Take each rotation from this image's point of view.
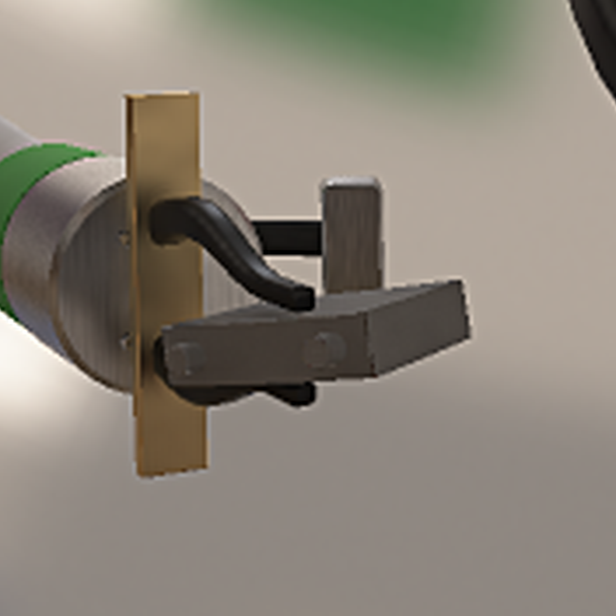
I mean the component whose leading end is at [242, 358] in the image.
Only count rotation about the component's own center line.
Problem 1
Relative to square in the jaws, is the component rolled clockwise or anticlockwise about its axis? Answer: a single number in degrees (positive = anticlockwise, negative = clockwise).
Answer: +10.6
